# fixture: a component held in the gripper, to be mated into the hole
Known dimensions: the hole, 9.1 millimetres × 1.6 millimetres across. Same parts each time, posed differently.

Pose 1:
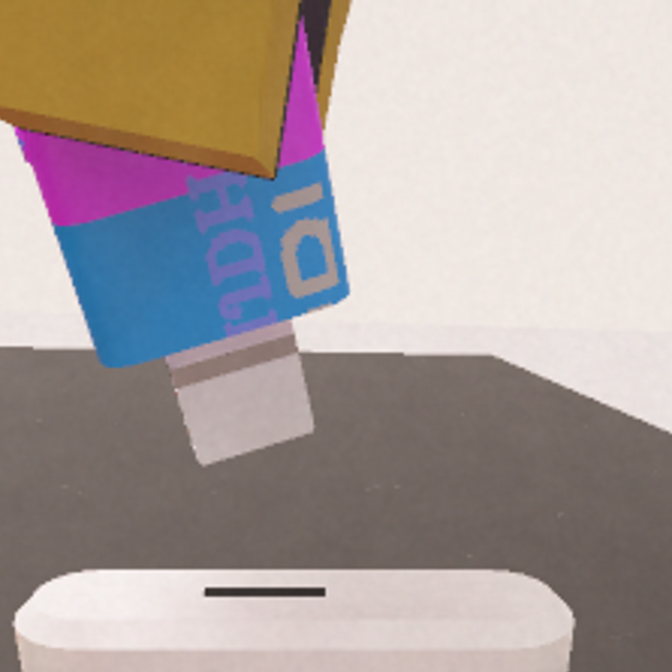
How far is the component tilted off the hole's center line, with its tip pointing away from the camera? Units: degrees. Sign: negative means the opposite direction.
9
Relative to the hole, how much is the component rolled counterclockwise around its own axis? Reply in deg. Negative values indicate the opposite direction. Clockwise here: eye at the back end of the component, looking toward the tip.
14
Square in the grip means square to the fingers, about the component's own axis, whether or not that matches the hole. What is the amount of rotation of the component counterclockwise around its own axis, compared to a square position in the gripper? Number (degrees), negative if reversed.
15

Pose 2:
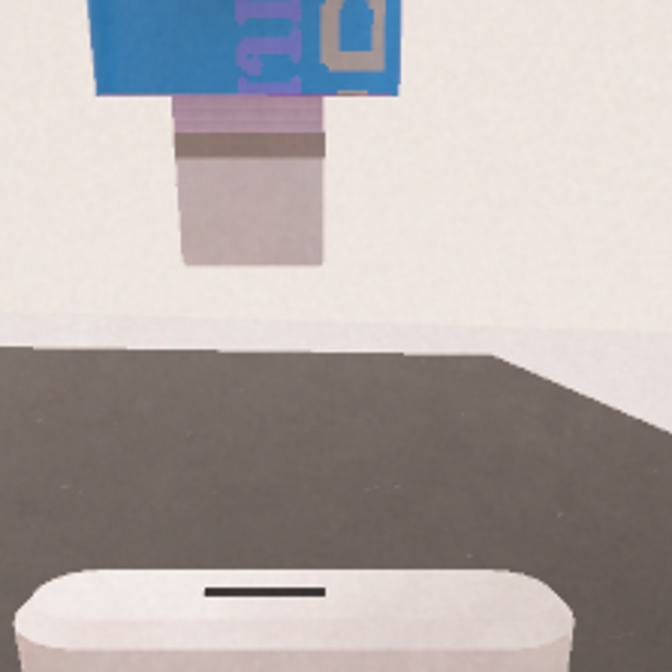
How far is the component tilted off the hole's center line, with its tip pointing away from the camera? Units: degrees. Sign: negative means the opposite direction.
0
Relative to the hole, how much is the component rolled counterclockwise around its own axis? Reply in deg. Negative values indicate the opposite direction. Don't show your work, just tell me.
0

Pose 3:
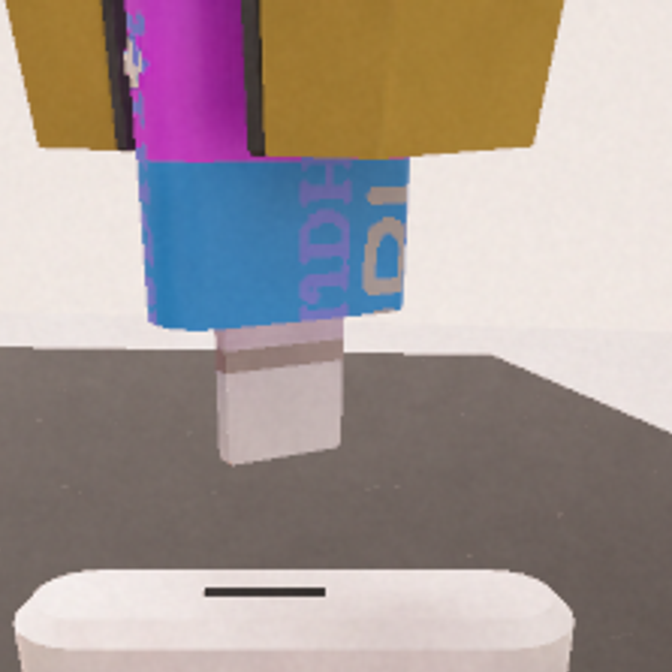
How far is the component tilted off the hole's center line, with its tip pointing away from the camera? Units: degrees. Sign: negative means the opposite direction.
0
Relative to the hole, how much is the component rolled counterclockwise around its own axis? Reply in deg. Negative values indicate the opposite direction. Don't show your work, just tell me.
32
